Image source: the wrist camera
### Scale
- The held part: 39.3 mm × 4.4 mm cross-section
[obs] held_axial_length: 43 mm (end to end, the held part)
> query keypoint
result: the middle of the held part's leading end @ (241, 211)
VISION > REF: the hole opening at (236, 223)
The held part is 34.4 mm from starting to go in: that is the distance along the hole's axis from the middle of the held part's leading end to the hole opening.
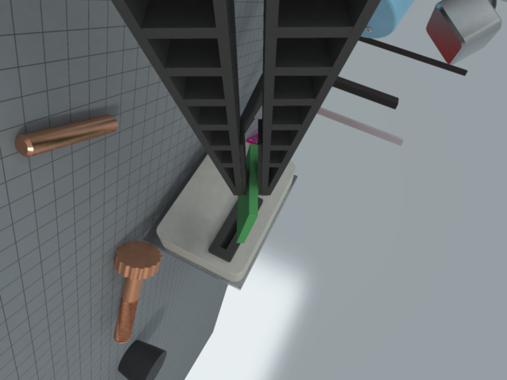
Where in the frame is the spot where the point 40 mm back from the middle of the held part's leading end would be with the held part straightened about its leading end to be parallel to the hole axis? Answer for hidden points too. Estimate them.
(241, 175)

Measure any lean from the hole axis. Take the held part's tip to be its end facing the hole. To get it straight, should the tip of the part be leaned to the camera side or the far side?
Lean it 4.0° to the camera side.

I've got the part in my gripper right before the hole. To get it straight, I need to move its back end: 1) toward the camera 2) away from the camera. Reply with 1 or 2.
2

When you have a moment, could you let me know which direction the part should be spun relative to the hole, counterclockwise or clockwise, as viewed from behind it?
Clockwise

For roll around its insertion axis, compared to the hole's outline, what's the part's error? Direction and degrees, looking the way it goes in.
Counterclockwise 25.9°

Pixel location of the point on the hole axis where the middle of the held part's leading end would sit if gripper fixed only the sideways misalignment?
(236, 200)

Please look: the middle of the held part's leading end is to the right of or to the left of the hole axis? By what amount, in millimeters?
Right, 2.7 mm

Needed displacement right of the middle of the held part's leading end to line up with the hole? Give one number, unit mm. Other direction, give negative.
-2.7

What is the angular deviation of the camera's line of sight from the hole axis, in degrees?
24.2 degrees

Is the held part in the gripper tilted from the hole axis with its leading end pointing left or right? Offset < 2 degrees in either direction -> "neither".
Left

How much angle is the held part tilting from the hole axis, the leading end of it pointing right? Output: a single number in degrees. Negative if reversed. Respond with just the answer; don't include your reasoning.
-7.8

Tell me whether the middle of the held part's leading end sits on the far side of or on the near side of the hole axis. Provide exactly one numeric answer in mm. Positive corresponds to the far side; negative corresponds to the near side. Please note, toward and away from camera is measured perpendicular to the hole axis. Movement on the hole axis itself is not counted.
-7.4

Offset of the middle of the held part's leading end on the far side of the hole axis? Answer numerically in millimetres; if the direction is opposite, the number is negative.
-7.4

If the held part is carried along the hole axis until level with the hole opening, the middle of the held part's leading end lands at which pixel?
(240, 233)

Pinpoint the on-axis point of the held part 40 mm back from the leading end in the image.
(252, 181)

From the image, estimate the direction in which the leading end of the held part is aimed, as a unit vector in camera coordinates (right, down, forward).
[-0.17, 0.43, 0.89]

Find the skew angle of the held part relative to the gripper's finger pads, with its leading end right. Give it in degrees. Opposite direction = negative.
-10.6

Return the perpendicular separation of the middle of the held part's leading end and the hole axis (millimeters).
7.9 mm
